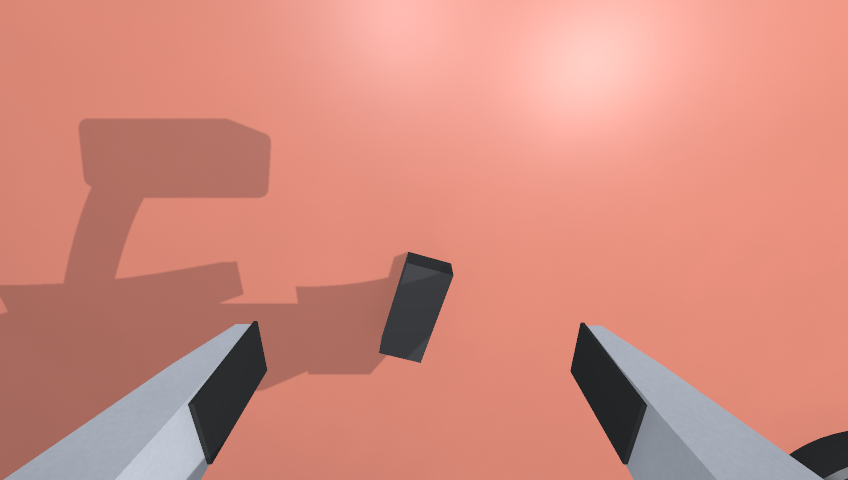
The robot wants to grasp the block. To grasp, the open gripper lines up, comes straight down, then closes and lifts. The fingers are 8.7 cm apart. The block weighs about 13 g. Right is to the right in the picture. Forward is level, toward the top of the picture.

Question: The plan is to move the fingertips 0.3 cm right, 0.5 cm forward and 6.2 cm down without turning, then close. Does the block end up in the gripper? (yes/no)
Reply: no

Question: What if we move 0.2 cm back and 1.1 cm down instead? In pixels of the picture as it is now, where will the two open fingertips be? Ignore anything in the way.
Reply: [279, 329] and [558, 330]

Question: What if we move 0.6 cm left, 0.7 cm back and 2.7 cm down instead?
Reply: [283, 312] and [524, 313]

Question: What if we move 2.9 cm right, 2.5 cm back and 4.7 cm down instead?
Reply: [386, 321] and [585, 322]

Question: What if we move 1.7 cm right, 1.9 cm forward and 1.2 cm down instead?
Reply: [329, 265] and [627, 267]

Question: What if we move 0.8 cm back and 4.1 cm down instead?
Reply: [311, 295] and [528, 296]
